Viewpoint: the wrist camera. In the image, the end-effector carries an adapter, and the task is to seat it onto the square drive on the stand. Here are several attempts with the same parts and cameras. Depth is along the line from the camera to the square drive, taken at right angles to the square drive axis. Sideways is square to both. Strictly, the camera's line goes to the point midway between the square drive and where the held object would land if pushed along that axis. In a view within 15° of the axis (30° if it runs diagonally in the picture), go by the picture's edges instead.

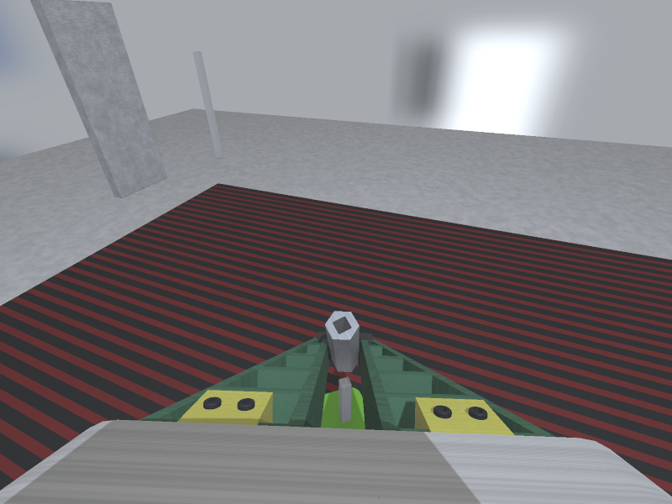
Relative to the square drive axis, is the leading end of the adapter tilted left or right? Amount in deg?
2° right

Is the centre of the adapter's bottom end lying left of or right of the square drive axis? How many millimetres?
0.1 mm right

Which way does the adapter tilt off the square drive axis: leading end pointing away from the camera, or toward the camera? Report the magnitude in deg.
20° away

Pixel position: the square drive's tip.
(345, 380)

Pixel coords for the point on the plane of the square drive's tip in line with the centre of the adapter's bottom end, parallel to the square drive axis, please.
(345, 378)

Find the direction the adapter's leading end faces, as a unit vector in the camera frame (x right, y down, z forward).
[0.05, 0.59, 0.81]

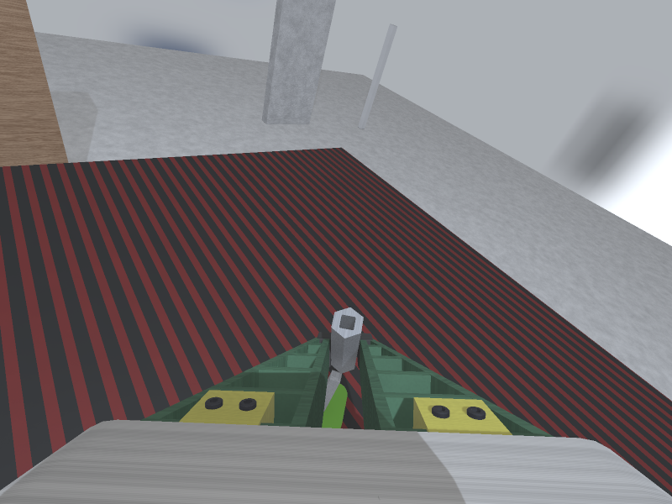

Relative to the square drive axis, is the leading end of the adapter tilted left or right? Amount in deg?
7° right

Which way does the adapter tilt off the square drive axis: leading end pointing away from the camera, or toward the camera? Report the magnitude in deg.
18° away

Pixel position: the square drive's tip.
(336, 375)

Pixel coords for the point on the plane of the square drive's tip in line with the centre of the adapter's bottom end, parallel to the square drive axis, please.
(337, 372)

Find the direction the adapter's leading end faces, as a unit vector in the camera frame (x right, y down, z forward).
[-0.02, 0.61, 0.79]

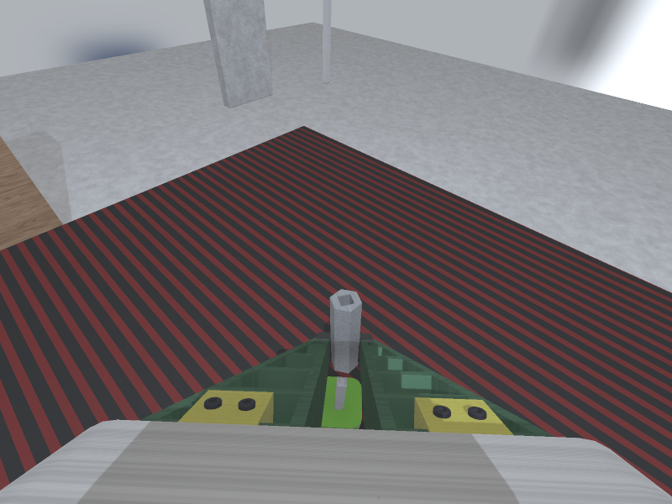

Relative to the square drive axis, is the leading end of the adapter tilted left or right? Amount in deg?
3° right

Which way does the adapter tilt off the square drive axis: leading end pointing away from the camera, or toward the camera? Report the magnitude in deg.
8° toward

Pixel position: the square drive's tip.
(341, 380)

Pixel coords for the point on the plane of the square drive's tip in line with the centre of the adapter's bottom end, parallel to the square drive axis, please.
(341, 382)

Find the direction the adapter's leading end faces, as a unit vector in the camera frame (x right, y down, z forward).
[0.00, 0.80, 0.60]

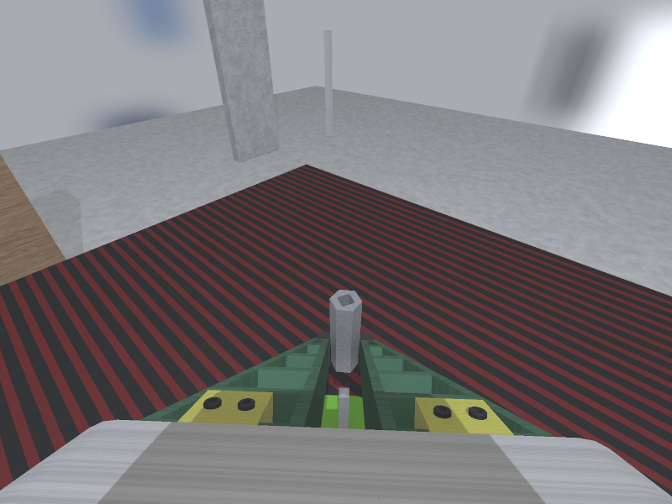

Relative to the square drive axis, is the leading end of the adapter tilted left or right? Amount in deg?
0°

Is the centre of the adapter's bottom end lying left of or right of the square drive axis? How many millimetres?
0.3 mm left

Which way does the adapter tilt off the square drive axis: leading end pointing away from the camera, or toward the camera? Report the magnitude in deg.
0°

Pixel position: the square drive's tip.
(344, 391)

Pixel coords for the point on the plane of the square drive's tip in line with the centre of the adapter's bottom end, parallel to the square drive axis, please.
(343, 382)

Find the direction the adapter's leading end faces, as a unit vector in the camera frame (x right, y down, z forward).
[0.00, 0.80, 0.60]
